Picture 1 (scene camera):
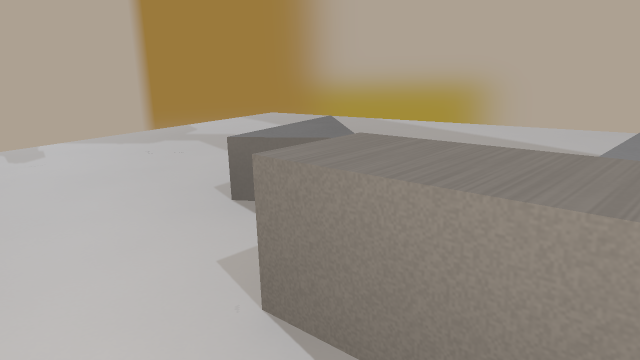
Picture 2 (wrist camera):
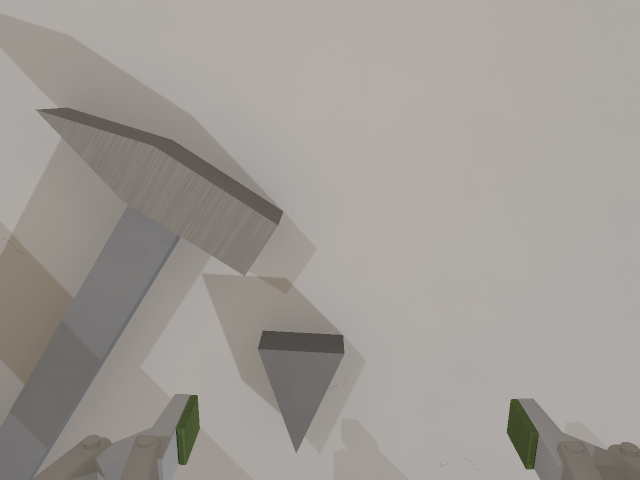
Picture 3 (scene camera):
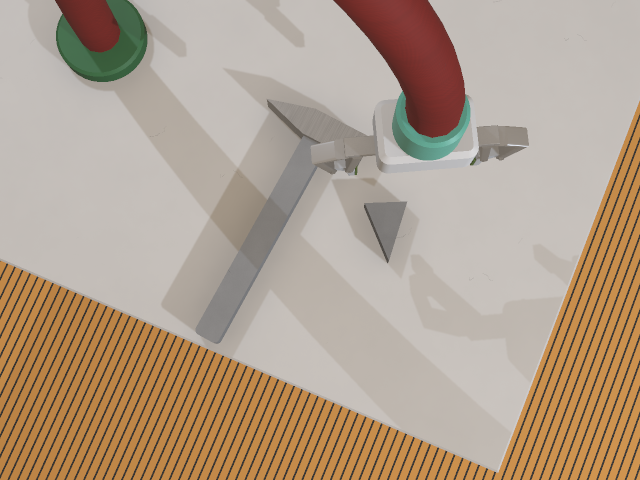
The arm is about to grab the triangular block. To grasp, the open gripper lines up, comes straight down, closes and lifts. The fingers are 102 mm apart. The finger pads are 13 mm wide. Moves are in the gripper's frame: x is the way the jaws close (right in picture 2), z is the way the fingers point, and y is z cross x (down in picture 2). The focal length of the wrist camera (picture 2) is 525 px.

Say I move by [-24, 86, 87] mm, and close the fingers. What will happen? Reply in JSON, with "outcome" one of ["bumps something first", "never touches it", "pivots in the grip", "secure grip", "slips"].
{"outcome": "never touches it"}
